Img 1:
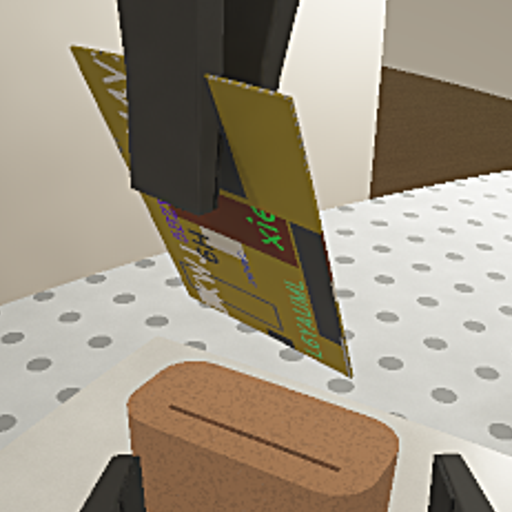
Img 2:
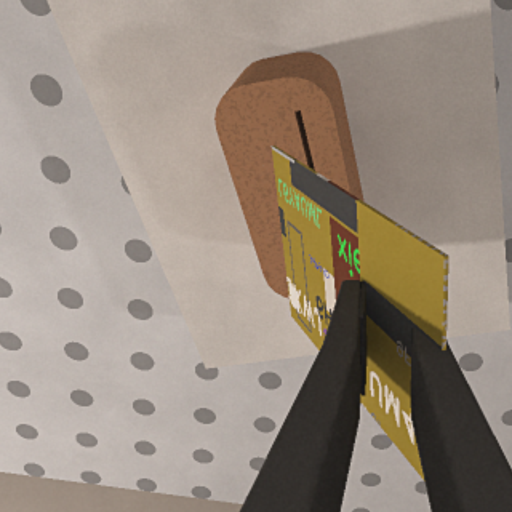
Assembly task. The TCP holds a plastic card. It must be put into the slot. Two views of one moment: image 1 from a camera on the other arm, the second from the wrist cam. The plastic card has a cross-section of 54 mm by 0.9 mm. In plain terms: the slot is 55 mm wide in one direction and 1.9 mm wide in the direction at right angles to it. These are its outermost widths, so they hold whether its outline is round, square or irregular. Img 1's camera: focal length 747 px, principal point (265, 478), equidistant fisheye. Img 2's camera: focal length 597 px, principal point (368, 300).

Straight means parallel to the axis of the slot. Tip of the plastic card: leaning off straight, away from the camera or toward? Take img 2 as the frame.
Away

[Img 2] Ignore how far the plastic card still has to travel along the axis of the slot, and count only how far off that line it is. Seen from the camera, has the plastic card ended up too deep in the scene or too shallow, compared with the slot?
Too deep

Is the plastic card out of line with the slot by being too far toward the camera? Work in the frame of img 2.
No

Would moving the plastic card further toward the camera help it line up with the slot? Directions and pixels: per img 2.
Yes

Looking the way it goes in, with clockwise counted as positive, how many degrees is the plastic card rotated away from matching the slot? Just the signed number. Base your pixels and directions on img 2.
+9.2

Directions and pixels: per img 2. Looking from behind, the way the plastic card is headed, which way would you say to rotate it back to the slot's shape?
Counterclockwise.

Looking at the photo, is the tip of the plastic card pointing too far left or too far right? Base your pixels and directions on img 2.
It's pointing too far left.

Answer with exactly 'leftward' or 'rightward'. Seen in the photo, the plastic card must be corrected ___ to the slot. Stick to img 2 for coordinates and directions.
rightward

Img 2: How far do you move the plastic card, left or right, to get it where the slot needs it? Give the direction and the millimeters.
6.8 mm right

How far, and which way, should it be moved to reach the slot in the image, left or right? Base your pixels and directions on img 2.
6.8 mm right
